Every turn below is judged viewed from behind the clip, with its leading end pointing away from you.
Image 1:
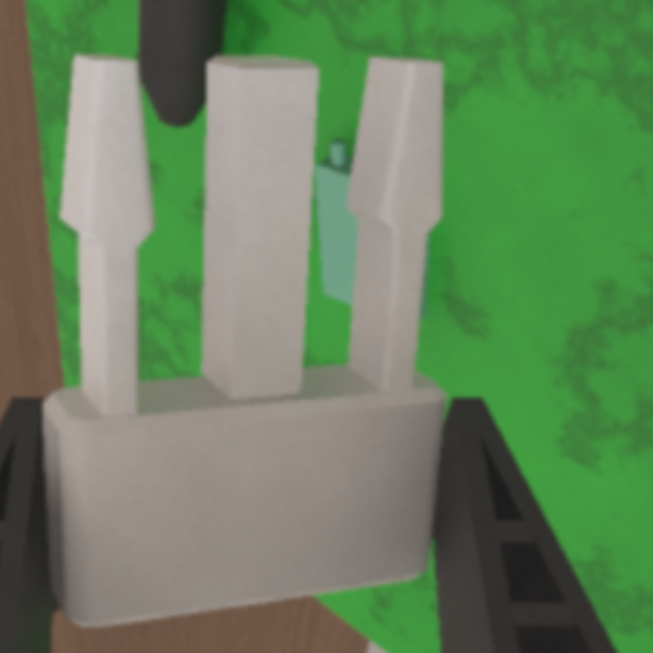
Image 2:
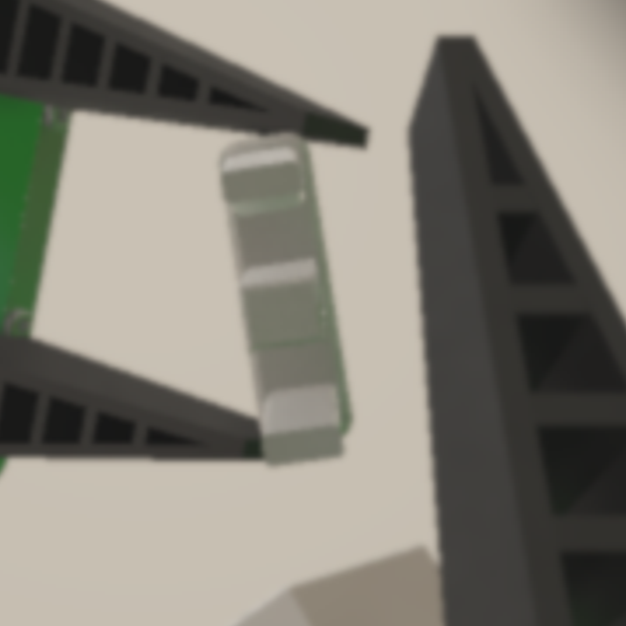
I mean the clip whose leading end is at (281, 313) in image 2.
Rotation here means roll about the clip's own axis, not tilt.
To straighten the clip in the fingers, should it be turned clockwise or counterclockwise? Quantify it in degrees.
19° counterclockwise
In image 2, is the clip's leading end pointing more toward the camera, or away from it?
Toward
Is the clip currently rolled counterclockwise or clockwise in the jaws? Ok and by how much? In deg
19° clockwise
